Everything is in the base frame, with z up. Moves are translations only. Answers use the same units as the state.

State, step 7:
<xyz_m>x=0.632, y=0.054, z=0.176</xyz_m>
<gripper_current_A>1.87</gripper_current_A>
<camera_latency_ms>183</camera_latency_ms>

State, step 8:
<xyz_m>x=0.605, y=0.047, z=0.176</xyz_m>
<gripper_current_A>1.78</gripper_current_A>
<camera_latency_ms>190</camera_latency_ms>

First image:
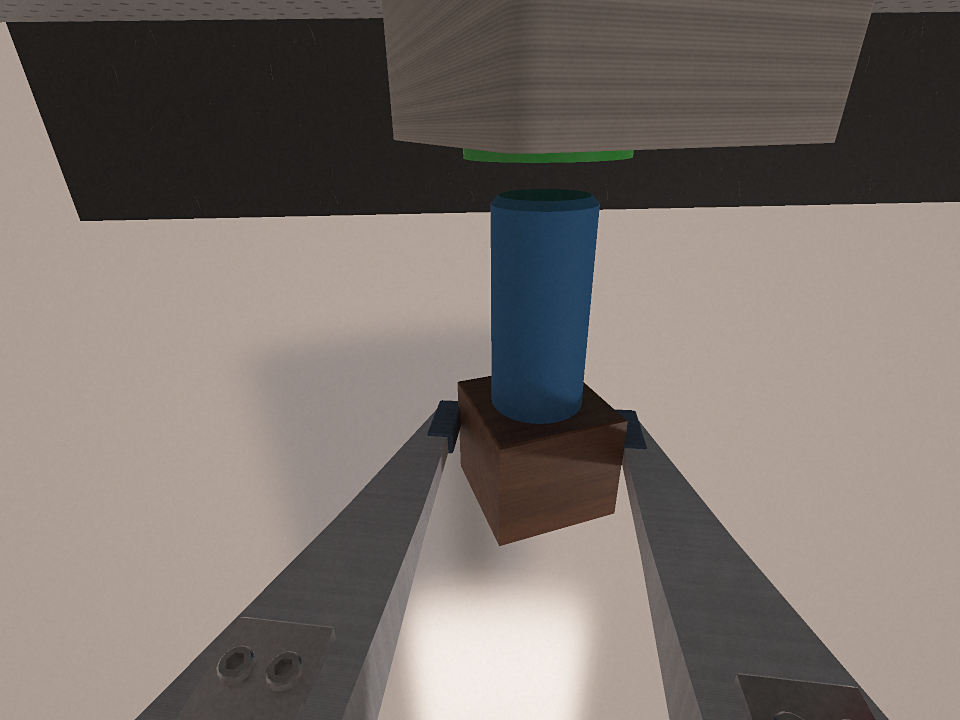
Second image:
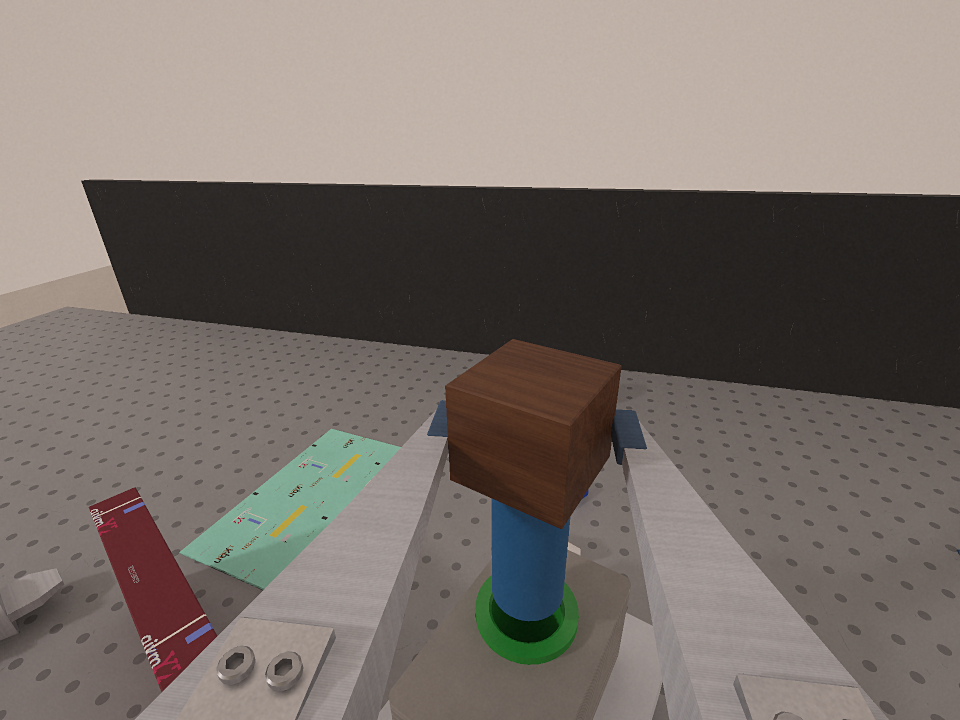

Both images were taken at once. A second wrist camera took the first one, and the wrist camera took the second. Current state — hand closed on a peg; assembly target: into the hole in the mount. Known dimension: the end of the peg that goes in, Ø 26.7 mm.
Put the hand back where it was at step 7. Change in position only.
x=0.027, y=0.007, z=0.000
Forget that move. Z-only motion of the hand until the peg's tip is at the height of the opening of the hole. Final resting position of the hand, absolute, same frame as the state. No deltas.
x=0.605, y=0.047, z=0.167
